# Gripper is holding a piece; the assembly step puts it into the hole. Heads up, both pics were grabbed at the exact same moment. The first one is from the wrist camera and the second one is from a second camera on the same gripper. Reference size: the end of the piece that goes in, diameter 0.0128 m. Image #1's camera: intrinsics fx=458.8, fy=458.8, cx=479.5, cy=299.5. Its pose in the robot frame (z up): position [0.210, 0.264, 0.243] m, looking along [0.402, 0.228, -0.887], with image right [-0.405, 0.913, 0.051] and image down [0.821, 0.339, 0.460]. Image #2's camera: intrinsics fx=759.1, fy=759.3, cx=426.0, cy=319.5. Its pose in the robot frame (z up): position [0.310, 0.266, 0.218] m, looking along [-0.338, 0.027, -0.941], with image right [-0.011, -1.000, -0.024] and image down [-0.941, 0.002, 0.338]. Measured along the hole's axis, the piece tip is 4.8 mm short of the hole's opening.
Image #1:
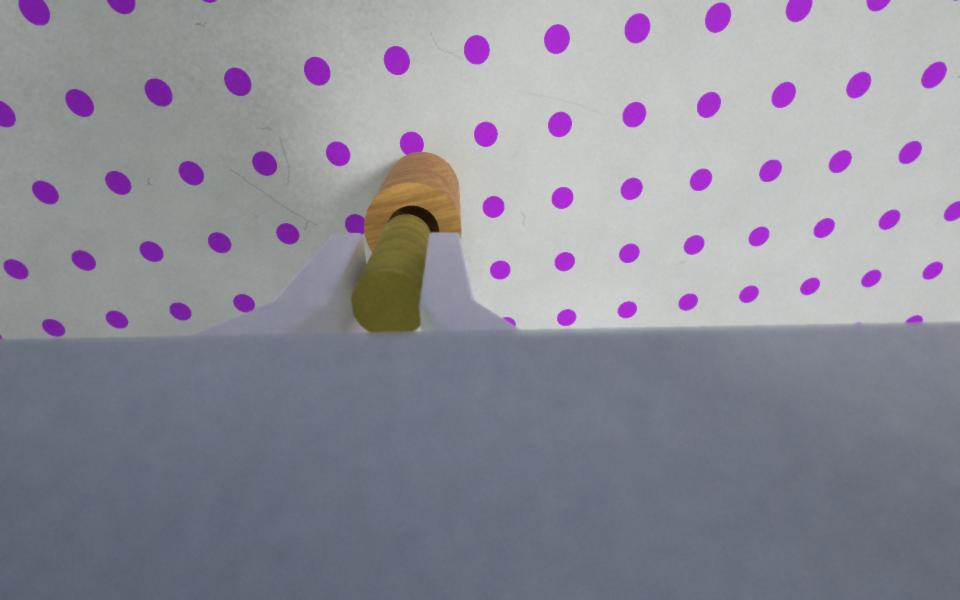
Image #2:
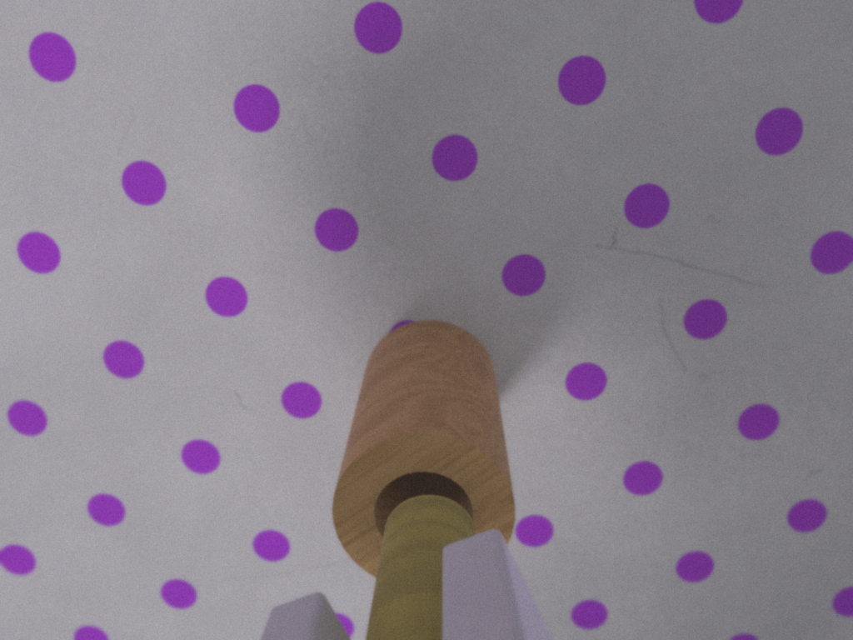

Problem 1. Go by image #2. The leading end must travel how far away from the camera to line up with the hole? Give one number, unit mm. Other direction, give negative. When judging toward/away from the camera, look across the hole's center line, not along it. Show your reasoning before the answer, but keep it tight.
Image #2: leading end at [429, 533], hole at [423, 514]
Image #1: leading end at [407, 237], hole at [413, 231]
Let g be the gap along the axis, d the offset away from image #2's camera, and s the offset to the right in image #2
s ≈ 0.9 mm
In image #2 it looks 2.3 mm out along the axis: 0.56 g + 0.83 d - 0.01 s = 2.3
In image #1 it looks 1.8 mm out along the axis: 0.33 g - 0.93 d - 0.17 s = 1.8
Solving: g = 4.7 mm, d = -0.4 mm
=> 0.4
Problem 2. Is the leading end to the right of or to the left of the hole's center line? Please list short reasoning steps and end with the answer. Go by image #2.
Leading end at [429, 533], hole at [423, 514]
Gap along the axis ≈ 4.8 mm
Pushed straight in, it lands at [430, 512]
Its miss has a component of 6.8 px to the right
Scale that way ≈ 7.37 px/mm
Offset = 6.8 / 7.37 = 0.9 mm
=> Right
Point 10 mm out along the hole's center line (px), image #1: [409, 244]
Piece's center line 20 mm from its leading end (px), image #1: [398, 269]
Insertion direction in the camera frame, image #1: [-0.05, -0.46, 0.89]
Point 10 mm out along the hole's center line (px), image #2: [421, 561]
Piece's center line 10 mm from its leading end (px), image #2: [428, 585]
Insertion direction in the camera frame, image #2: [0.02, -0.34, 0.94]
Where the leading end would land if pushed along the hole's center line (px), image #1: [409, 231]
